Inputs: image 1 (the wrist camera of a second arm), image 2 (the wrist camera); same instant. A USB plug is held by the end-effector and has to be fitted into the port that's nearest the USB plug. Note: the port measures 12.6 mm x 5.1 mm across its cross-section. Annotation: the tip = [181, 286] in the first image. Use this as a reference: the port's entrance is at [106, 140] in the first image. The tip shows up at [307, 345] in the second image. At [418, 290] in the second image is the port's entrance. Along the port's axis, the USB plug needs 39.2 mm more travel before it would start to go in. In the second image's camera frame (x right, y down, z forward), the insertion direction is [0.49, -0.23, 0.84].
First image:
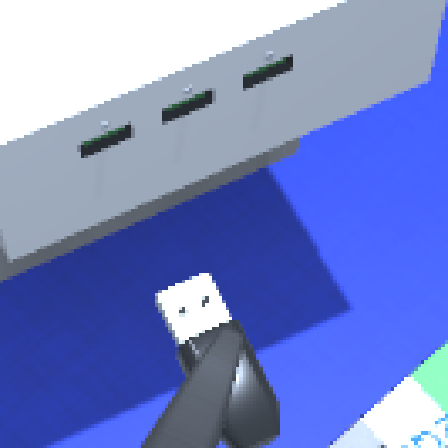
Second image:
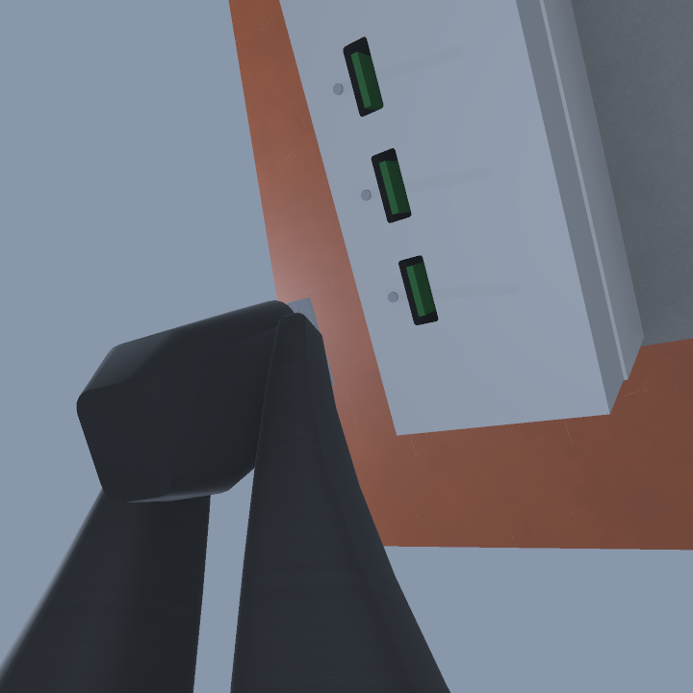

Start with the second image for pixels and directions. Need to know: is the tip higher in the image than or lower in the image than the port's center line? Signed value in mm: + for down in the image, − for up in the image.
1.3
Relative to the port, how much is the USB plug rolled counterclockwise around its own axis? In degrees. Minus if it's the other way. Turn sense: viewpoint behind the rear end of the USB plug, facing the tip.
0
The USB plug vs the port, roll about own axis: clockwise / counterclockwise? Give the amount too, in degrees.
0°
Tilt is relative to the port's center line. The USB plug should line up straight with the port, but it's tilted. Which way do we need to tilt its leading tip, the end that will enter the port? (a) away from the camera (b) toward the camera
b
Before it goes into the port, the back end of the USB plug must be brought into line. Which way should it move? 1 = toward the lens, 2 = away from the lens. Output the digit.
2
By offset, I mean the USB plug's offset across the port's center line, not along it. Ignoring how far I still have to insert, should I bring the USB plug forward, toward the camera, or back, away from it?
I should bring it back.
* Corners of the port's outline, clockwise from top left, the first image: [78, 144], [131, 122], [133, 137], [81, 159]
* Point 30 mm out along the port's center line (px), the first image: [166, 247]
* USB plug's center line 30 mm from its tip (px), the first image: [243, 413]
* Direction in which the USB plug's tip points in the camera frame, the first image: [-0.43, -0.90, 0.10]
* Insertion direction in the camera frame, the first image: [-0.44, -0.84, 0.31]
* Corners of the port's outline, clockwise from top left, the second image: [397, 261], [422, 254], [439, 320], [414, 326]
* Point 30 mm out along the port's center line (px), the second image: [336, 323]
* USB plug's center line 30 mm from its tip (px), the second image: [179, 413]
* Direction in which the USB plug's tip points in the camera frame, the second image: [0.30, -0.20, 0.93]
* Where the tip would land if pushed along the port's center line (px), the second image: [423, 296]
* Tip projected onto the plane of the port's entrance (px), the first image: [101, 145]
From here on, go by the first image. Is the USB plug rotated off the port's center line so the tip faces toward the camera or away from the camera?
Toward
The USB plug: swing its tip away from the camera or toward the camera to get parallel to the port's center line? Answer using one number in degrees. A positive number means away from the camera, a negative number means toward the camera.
12
